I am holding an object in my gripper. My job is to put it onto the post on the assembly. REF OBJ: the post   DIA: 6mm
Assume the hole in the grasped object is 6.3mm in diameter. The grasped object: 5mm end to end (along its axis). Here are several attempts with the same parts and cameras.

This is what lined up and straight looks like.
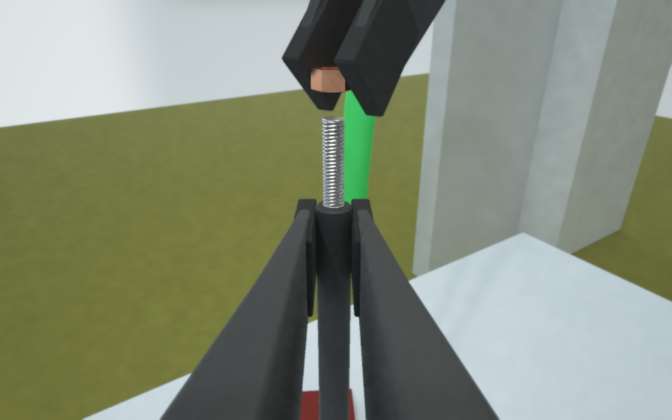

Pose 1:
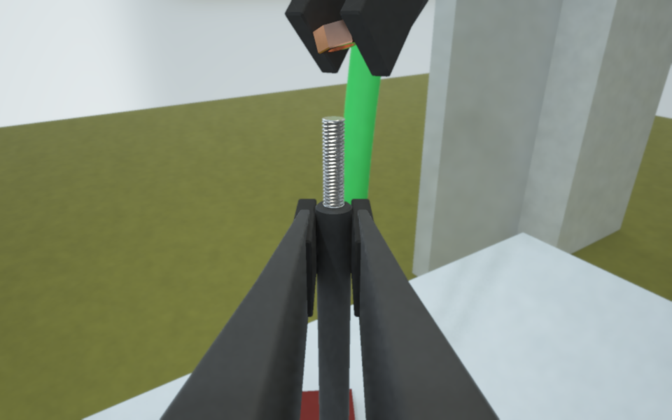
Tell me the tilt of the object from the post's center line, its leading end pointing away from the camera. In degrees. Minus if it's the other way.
-9

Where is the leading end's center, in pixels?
(341, 47)

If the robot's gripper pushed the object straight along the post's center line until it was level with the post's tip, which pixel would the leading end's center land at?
(340, 118)

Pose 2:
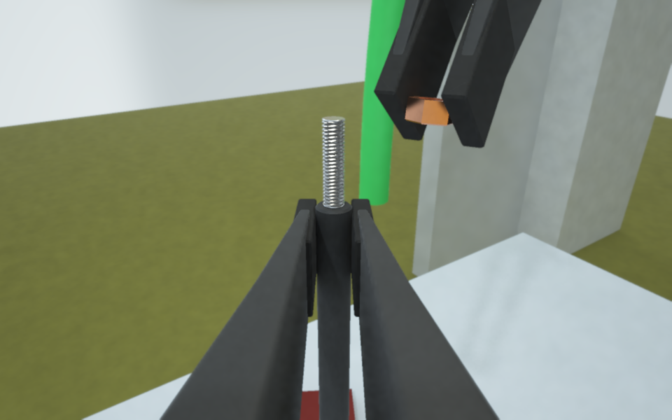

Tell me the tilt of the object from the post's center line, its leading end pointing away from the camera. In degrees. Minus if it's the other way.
-4

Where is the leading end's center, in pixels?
(429, 122)

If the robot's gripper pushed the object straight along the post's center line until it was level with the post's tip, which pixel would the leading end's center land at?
(428, 129)

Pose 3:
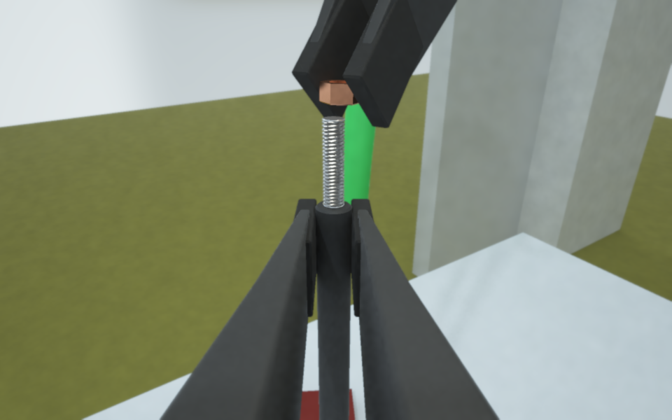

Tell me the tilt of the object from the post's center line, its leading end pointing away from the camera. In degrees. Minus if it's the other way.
0

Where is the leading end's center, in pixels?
(341, 102)

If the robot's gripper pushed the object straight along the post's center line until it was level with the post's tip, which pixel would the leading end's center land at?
(341, 116)

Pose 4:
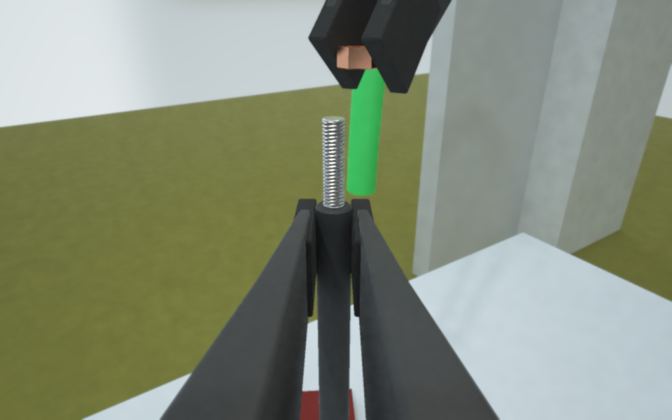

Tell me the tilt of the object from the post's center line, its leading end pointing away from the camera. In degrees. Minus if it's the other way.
0

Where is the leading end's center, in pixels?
(358, 68)

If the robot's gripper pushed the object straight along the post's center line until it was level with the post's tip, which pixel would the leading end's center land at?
(358, 114)

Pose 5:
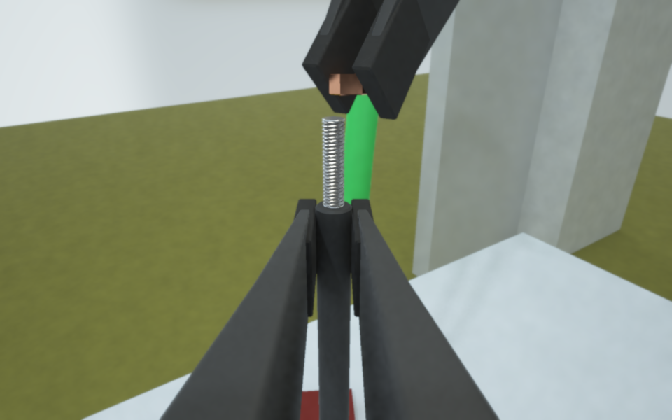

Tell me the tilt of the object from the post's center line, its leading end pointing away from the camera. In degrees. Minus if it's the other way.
-5

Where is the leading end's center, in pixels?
(350, 94)

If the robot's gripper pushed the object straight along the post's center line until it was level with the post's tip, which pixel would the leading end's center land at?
(350, 113)

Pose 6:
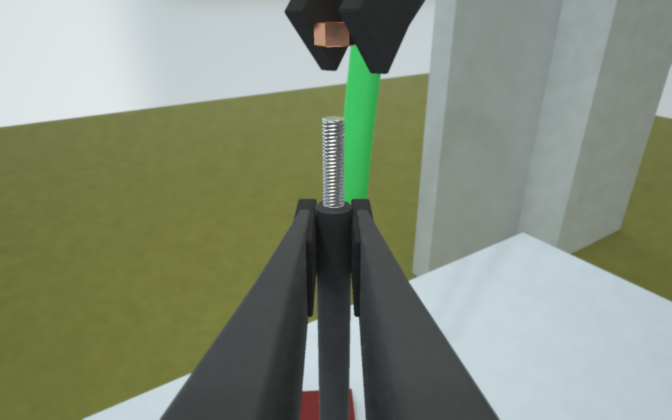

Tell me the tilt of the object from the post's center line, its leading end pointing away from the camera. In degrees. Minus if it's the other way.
2

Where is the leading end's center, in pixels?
(337, 45)

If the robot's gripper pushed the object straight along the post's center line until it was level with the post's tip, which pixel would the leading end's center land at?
(337, 117)

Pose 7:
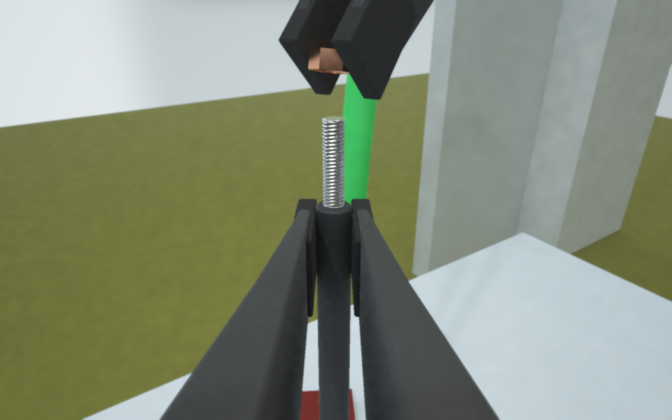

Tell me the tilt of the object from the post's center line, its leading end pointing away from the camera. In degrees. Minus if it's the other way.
-8

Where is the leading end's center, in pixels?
(330, 72)

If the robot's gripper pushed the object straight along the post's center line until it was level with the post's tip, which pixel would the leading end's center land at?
(330, 117)
